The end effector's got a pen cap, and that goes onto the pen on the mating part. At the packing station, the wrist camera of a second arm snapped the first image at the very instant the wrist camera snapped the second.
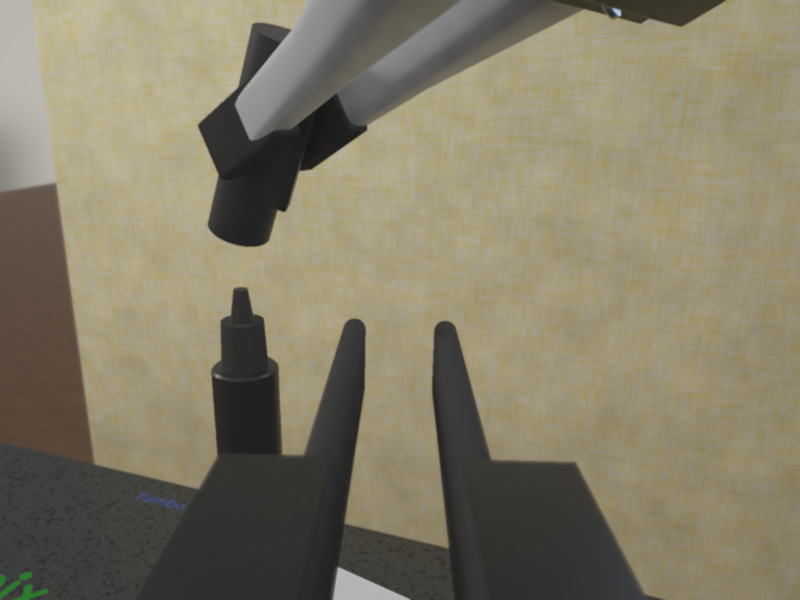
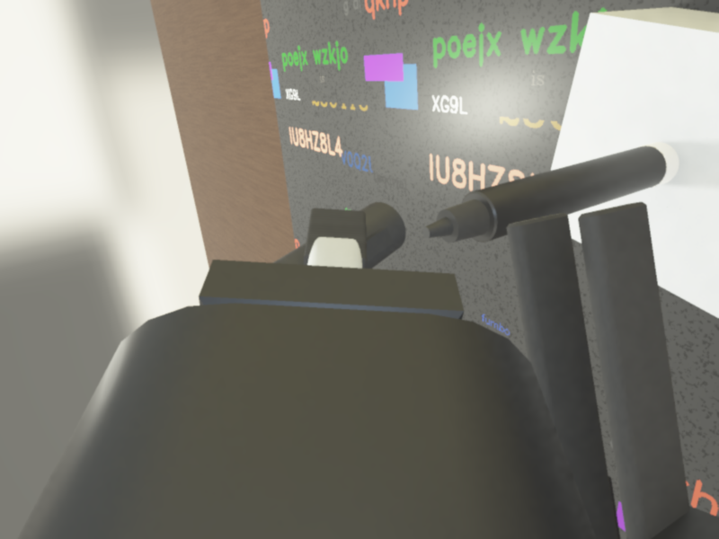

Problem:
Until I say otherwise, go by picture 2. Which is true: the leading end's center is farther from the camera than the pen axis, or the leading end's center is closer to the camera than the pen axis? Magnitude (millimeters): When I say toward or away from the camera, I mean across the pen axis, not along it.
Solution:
0 mm

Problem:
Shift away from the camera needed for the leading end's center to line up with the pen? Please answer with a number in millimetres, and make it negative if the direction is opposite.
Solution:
0

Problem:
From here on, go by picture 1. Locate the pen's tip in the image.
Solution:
(240, 289)

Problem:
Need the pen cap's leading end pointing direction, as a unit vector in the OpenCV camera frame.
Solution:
[-0.32, 0.82, 0.48]

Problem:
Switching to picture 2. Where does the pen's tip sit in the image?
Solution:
(426, 232)

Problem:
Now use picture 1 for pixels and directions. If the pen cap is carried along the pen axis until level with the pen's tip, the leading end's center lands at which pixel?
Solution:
(242, 283)

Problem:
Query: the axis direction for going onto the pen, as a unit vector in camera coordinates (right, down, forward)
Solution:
[-0.01, 0.95, 0.31]

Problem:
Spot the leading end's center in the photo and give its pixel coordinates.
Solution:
(238, 231)

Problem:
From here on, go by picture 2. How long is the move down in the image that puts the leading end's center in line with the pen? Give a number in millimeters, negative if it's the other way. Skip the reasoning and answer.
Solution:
5

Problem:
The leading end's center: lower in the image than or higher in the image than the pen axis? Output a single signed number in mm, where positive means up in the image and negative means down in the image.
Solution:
5

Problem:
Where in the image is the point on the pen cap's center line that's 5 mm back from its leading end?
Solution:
(374, 233)

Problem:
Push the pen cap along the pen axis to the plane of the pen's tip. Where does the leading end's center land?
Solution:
(420, 216)

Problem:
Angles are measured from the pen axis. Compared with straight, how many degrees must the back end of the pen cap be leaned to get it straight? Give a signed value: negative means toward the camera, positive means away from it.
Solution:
+17.9°

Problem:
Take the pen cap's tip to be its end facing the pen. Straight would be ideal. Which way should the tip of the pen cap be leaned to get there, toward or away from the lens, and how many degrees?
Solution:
Toward the lens, 17.9°

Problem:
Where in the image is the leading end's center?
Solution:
(384, 226)

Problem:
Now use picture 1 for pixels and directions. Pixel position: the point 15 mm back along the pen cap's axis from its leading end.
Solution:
(252, 177)

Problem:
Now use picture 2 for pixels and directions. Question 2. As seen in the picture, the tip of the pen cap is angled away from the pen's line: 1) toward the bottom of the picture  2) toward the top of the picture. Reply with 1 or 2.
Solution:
2

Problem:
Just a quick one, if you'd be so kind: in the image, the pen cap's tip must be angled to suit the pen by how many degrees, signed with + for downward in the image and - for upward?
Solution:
+12.8°

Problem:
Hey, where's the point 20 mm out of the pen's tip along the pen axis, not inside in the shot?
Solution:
(371, 249)

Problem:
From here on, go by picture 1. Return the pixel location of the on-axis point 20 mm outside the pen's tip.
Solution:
(235, 209)
